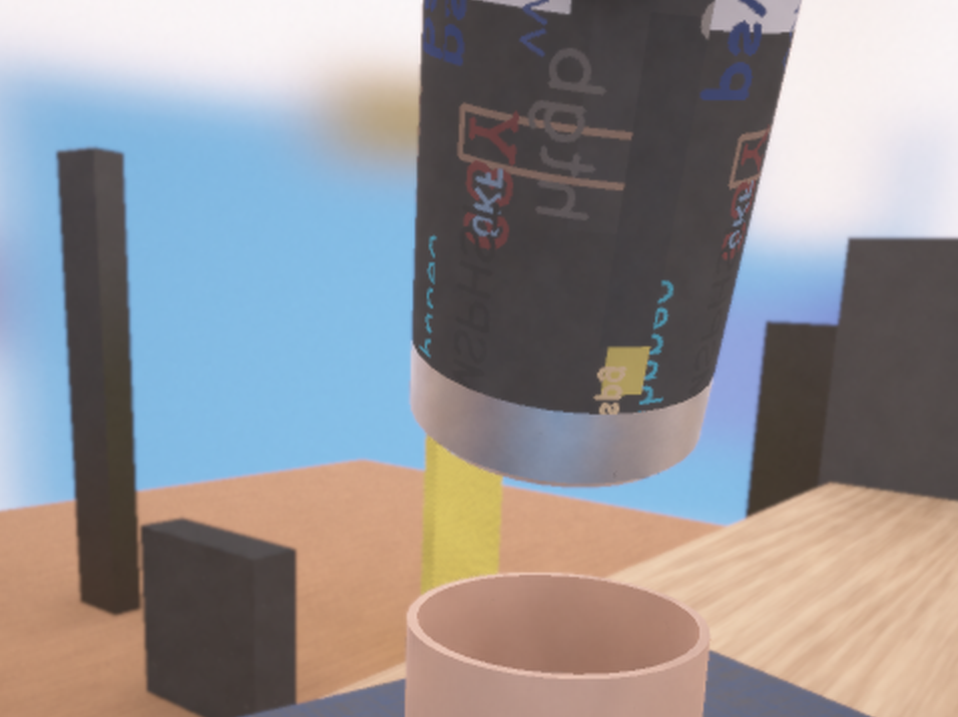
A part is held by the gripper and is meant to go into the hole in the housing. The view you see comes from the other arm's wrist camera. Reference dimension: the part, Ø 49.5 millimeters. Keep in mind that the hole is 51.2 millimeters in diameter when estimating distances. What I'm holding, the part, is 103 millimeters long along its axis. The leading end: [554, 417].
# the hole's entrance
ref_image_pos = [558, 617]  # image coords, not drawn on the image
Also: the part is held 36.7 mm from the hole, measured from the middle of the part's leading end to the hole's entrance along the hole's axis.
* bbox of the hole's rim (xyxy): [417, 574, 699, 674]
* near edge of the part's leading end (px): [545, 485]
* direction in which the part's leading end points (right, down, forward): [-0.10, 0.84, 0.54]
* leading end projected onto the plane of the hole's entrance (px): [543, 618]
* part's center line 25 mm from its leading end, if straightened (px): [562, 267]
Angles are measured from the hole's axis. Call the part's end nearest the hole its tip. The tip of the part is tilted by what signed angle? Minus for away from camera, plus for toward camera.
-20°
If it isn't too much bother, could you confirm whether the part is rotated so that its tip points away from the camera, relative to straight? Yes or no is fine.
Yes
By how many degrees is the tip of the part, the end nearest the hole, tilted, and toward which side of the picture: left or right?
4° to the left
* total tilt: 20°
